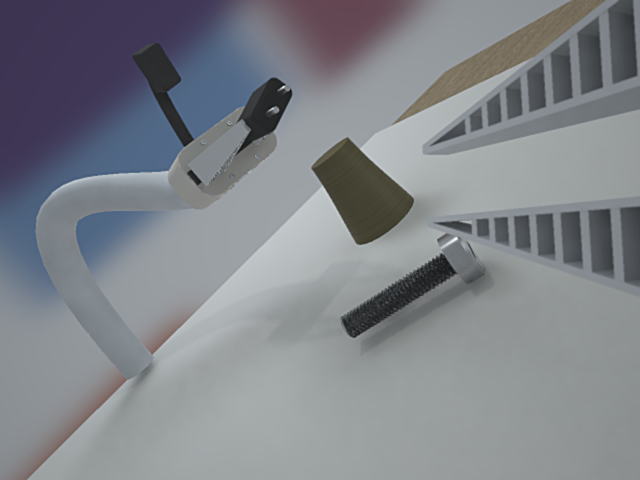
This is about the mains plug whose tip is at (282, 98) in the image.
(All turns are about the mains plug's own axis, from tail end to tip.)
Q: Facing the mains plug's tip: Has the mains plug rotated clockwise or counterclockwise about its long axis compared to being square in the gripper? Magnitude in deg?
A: Counterclockwise, 23°
